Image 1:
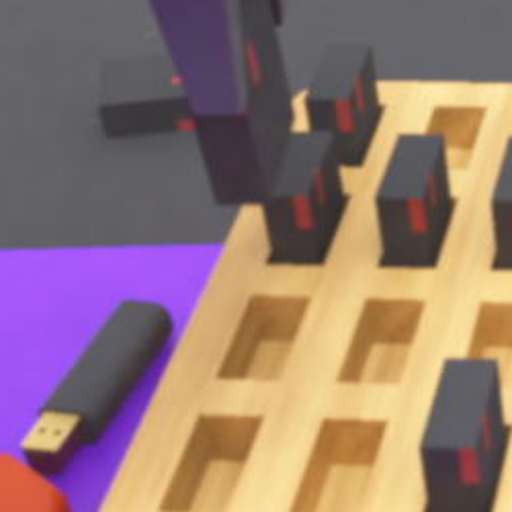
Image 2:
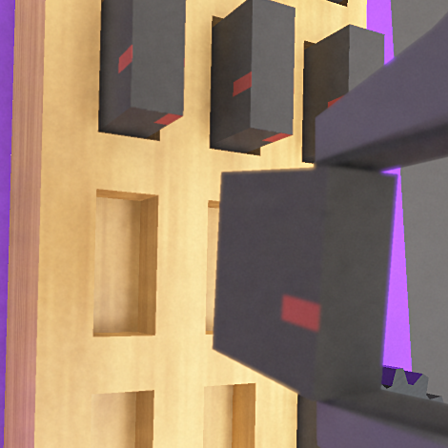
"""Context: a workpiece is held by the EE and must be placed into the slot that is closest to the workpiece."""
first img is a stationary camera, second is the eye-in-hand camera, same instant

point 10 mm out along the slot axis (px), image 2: (143, 262)
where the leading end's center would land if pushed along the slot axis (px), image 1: (292, 339)
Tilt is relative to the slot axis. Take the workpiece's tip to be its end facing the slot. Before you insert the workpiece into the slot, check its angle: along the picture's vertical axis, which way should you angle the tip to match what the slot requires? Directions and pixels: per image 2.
Down
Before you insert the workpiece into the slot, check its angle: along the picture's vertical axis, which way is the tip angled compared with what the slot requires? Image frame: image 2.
Up
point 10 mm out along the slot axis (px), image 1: (255, 293)
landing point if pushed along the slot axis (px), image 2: (154, 267)
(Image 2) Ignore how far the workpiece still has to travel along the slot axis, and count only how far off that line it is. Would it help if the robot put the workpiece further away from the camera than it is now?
No
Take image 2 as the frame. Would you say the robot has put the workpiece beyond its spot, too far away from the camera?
Yes
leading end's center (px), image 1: (257, 160)
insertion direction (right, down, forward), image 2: [-0.53, 0.00, 0.85]
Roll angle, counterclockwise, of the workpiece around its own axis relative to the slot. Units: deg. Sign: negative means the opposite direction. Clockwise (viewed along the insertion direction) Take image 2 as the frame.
2
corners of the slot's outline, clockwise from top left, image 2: (96, 188), (158, 195), (155, 335), (92, 337)
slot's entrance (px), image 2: (126, 264)
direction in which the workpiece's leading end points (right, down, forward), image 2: [-0.52, -0.12, 0.85]
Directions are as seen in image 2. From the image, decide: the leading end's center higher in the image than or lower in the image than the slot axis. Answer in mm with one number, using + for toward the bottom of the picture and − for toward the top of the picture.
1.1
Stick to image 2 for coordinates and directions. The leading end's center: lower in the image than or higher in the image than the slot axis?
lower
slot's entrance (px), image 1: (264, 336)
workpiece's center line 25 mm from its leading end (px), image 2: (347, 284)
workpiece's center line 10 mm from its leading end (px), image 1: (245, 114)
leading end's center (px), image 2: (246, 262)
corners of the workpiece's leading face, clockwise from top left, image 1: (244, 117), (296, 117), (270, 205), (216, 205)
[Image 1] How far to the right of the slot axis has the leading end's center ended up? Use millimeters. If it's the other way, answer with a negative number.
5.1
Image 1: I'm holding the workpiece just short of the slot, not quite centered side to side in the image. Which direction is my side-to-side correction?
Leftward.
